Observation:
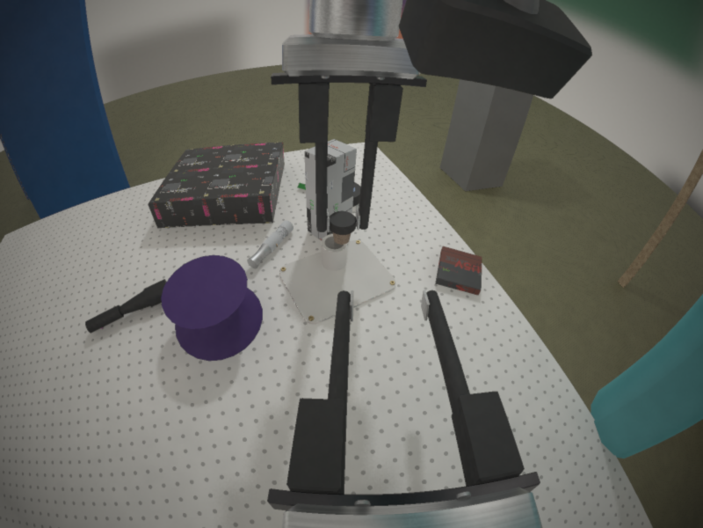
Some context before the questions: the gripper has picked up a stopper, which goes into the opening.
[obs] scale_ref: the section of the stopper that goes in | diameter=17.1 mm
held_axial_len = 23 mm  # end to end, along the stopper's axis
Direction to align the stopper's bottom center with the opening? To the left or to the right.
Left
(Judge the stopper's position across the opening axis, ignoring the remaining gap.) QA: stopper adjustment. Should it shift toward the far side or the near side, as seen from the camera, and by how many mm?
Far side, 3.4 mm
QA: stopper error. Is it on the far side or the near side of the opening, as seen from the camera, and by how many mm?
Near side, 3.4 mm
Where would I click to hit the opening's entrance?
(334, 242)
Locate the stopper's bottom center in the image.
(341, 239)
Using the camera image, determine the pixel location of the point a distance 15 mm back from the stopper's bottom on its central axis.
(342, 226)
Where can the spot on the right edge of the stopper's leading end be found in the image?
(349, 239)
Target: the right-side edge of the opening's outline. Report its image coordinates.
(344, 242)
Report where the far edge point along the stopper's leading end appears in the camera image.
(341, 234)
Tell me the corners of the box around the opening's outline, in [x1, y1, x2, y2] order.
[324, 236, 344, 249]
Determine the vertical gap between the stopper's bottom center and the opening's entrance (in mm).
7.5
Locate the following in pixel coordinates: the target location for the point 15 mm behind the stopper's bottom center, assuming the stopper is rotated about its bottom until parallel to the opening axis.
(342, 226)
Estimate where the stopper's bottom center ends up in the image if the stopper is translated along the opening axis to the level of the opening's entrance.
(341, 245)
